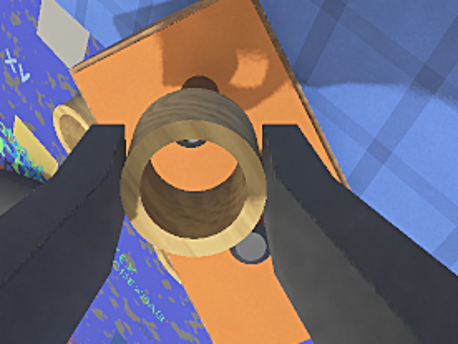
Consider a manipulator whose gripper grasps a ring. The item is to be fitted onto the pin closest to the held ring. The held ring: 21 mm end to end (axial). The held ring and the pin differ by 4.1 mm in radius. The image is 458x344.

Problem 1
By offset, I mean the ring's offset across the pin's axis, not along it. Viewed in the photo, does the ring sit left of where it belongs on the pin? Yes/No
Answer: No
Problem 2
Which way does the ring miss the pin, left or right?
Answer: right
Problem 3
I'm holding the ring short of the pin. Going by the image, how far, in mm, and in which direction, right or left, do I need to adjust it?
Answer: 1.9 mm, left
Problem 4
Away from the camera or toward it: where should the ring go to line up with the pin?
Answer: Toward it
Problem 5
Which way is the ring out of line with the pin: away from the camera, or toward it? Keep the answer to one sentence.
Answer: It is out of line away from the camera.
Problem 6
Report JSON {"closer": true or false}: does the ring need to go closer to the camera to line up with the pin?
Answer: {"closer": true}
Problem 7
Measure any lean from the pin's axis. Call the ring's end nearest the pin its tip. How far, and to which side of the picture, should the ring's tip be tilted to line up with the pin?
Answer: 4° to the right
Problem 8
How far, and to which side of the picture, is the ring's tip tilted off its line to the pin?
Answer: 4° to the left
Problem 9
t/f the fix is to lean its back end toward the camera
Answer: true
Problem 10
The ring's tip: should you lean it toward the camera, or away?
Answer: away
